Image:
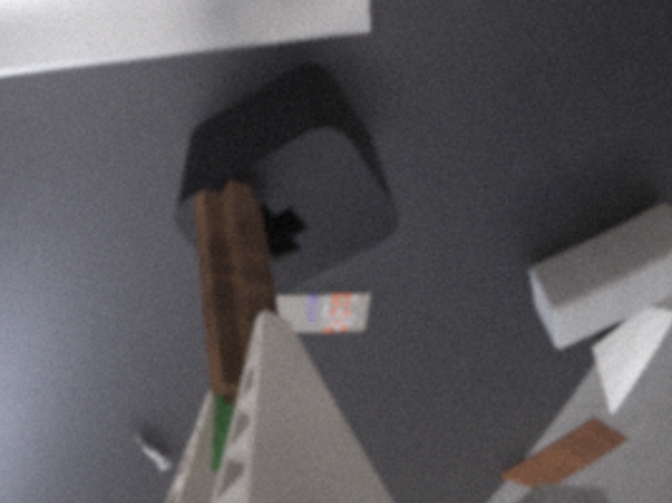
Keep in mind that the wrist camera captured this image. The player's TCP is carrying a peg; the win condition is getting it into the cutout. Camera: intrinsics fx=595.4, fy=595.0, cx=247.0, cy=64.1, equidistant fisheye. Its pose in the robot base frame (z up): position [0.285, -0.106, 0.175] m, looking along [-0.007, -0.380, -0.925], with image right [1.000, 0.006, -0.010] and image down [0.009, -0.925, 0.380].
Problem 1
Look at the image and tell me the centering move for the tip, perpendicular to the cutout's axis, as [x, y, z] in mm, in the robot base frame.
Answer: [11.8, -12.3, 0.0]

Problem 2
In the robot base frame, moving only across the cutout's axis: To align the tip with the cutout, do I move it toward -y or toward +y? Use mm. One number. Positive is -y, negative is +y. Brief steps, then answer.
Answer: Move to the right ≈ 11.8 mm, along [1.00, 0.00, 0.00]
Move away from the viewer ≈ 12.3 mm, along [0.00, -1.00, 0.00]
y: 11.8 × 0.0 + 12.3 × -1.0 = -12.3 mm
Answer: +12.3

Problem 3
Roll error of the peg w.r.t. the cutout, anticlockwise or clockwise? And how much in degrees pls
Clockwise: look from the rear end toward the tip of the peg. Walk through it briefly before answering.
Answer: Across its tip, its midline runs from (198, 196) to (254, 209)
Matched to the cutout, that would run from (208, 187) to (243, 217)
So it's rolled about 30° anticlockwise
Answer: 30° anticlockwise

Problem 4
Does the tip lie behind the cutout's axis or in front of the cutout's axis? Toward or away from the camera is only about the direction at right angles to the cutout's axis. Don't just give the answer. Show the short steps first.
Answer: Tip at (226, 203), cutout at (270, 233)
Gap along the axis ≈ 2.6 mm
Pushed straight in, it lands at (227, 197)
Its miss has a component of 35.5 px toward the viewer
Scale that way ≈ 2.89 px/mm
Offset = 35.5 / 2.89 = 12.3 mm
Answer: In front

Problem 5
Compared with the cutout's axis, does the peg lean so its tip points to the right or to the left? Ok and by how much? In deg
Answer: 8° left

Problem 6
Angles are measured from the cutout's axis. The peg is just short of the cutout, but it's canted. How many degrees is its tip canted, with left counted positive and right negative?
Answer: +8°

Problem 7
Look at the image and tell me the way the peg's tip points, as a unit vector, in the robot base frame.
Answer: [-0.13, 0.26, -0.96]

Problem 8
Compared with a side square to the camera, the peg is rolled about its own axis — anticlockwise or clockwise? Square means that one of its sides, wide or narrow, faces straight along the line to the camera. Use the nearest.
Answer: Clockwise

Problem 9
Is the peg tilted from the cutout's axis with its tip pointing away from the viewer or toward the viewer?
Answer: Toward

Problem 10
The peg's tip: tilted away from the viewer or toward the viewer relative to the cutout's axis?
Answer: Toward
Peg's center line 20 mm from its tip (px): (234, 265)
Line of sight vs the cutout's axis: 39°
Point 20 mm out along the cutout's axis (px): (271, 282)
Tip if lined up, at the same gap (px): (270, 239)
